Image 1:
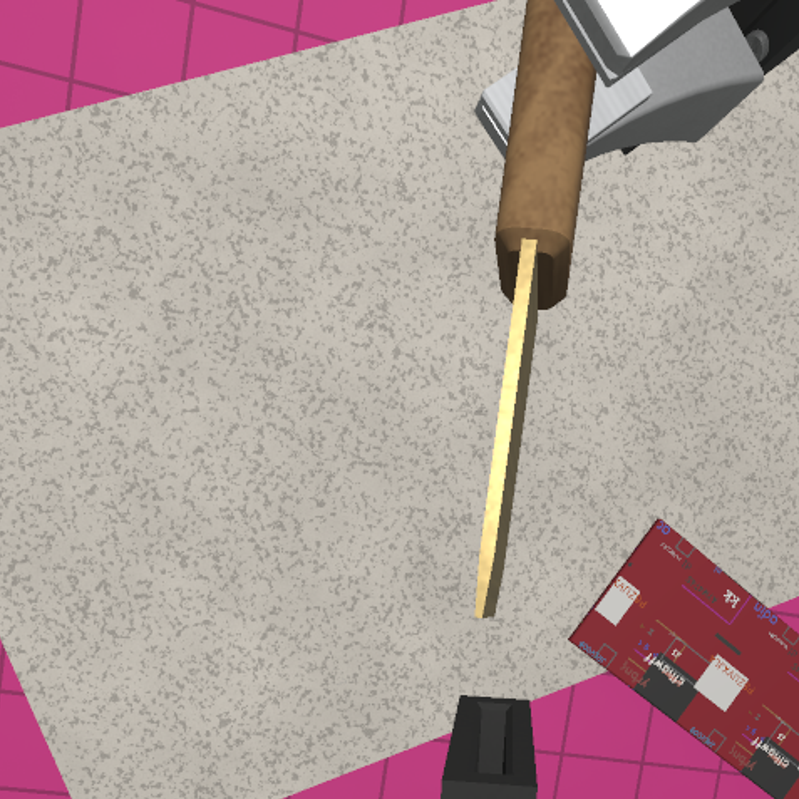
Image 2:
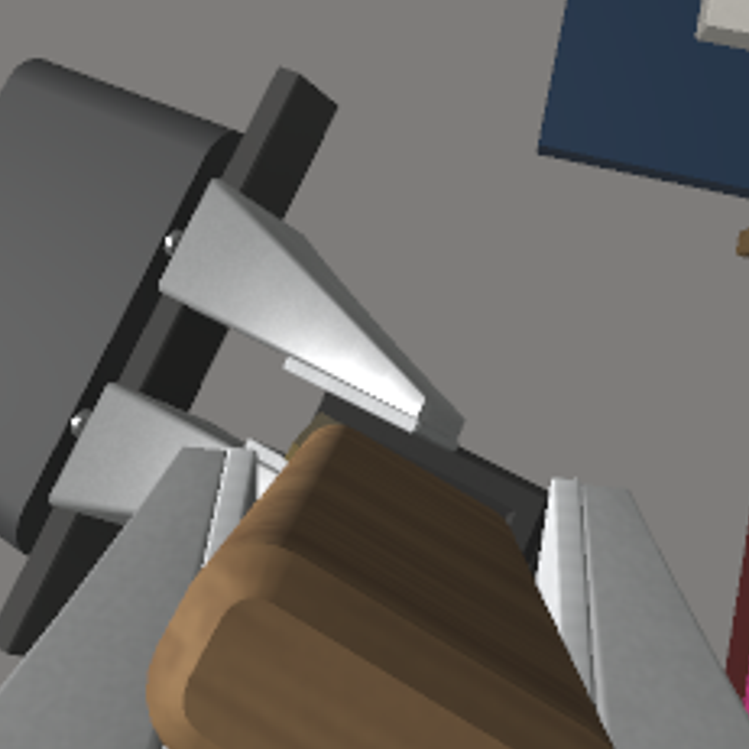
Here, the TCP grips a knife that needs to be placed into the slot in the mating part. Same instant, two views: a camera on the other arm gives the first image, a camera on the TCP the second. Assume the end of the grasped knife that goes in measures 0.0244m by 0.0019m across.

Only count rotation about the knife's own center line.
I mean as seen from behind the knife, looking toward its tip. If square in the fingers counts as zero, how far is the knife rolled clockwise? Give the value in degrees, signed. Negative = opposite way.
24
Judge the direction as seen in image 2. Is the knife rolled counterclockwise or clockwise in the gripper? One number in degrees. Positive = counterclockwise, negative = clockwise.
-24
